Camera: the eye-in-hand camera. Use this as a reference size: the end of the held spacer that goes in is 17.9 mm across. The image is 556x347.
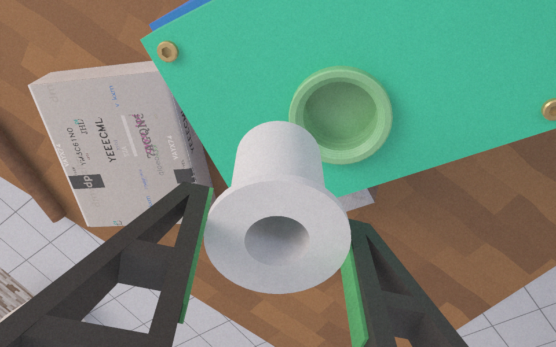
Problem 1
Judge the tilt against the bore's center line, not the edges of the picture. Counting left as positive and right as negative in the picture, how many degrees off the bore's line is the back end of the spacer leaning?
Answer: -8°
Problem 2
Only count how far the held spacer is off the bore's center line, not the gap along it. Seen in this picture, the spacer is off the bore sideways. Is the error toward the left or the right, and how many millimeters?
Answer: Toward the left, 12.1 mm
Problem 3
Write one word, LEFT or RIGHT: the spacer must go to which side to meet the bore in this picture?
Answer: RIGHT
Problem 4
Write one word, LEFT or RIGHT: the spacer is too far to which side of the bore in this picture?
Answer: LEFT
